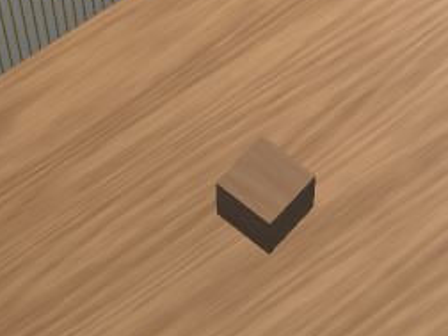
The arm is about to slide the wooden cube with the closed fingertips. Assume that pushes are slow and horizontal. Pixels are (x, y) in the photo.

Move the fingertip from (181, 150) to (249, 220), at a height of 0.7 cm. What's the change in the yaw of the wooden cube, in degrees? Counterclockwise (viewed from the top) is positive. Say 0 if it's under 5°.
43
